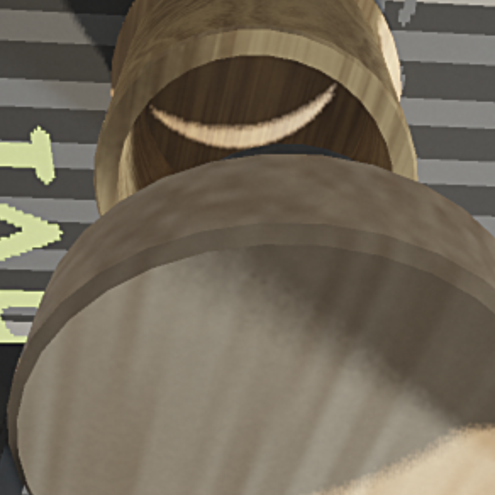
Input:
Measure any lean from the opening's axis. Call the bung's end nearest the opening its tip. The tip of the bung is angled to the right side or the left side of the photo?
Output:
It is angled to the right side.
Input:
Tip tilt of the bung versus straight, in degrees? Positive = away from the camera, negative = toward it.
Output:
-3°
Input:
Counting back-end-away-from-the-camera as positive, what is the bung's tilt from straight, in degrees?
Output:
3 degrees
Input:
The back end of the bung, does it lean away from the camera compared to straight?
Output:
Yes
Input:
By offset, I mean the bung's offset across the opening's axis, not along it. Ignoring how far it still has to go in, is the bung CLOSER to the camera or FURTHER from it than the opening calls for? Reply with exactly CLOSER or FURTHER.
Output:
FURTHER
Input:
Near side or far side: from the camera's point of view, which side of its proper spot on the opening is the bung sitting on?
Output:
Far side
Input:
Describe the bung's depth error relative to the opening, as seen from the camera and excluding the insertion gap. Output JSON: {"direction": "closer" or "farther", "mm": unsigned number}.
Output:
{"direction": "farther", "mm": 1.4}
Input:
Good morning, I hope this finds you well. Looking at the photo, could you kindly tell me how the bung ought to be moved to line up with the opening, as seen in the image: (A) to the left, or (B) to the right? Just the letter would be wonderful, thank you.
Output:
A
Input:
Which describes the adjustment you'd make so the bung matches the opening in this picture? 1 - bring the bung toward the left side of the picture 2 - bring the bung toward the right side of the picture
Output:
1
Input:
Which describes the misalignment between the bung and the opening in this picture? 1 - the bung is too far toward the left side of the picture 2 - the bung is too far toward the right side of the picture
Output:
2
